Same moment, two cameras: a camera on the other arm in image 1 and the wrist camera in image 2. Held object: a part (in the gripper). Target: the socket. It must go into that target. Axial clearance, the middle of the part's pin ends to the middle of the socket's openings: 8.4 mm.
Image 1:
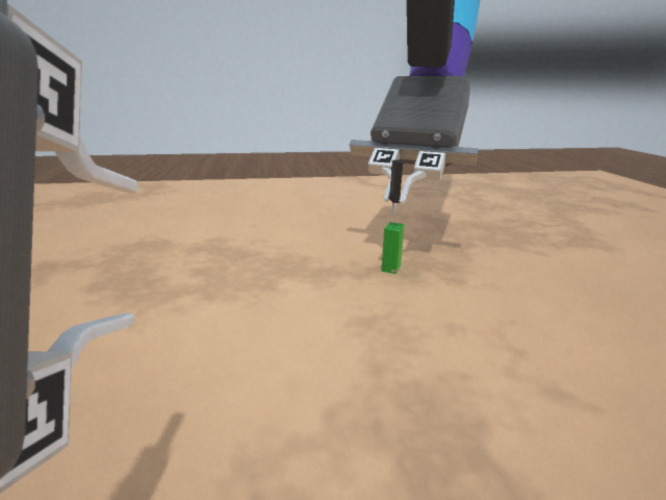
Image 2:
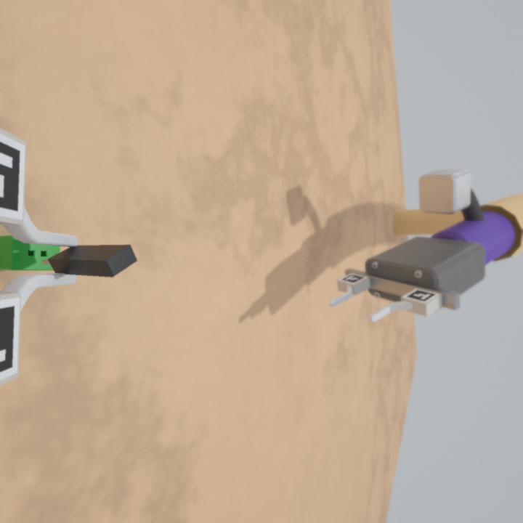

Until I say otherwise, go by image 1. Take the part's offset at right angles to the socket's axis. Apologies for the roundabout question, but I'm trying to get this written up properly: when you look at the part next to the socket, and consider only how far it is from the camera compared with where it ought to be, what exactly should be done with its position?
Move it closer to the camera

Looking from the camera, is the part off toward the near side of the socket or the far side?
Far side

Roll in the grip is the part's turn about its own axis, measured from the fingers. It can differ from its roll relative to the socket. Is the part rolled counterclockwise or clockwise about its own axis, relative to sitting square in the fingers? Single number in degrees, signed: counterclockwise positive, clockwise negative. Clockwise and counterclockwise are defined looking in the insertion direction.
30

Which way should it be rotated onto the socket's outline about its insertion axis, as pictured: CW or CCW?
CW

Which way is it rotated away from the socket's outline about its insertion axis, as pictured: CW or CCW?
CCW

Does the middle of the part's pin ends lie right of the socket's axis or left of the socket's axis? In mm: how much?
Left, 1.3 mm

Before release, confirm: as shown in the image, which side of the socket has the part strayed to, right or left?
Left
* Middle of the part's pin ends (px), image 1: [393, 212]
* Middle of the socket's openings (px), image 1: [394, 226]
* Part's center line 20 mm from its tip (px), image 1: [395, 181]
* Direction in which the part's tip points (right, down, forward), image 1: [-0.01, 0.91, 0.41]
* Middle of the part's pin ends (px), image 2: [49, 258]
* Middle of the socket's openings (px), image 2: [37, 253]
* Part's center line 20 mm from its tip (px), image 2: [91, 259]
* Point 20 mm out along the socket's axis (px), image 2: [76, 253]
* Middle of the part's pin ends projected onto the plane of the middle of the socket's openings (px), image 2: [34, 258]
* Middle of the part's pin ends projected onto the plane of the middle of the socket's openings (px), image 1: [392, 225]
